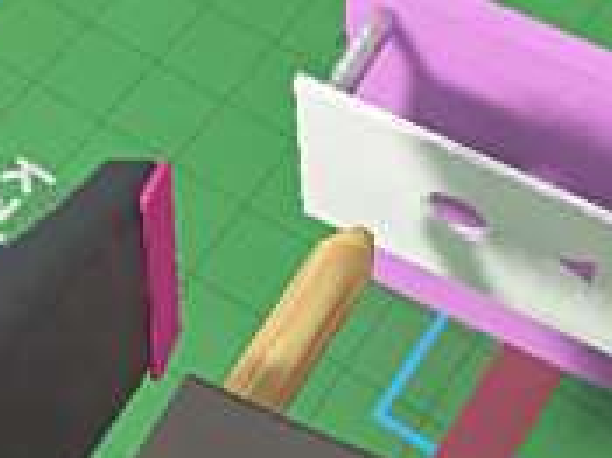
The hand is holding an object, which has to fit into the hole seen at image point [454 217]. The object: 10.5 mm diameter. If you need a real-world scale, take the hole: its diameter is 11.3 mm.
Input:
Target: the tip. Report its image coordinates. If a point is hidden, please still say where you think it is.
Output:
[364, 231]
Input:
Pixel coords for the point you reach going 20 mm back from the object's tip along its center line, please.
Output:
[300, 329]
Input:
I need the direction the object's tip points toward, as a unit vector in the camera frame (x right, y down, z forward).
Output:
[0.48, -0.73, 0.48]
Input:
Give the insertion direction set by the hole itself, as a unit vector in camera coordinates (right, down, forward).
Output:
[0.44, -0.75, 0.50]
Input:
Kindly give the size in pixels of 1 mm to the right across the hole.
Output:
5.8
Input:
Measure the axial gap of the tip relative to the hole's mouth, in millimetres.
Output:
13.1
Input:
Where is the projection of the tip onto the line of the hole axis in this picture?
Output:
[420, 278]
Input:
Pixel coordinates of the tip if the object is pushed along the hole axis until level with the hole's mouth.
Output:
[400, 170]
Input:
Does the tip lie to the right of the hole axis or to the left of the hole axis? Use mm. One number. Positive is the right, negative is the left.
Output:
-11.9
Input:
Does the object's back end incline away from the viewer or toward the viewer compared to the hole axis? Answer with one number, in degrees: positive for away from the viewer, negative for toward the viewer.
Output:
1
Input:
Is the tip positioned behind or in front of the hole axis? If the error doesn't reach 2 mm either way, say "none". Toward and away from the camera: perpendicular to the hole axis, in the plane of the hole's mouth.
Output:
In front
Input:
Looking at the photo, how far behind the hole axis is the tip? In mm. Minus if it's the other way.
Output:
-5.2
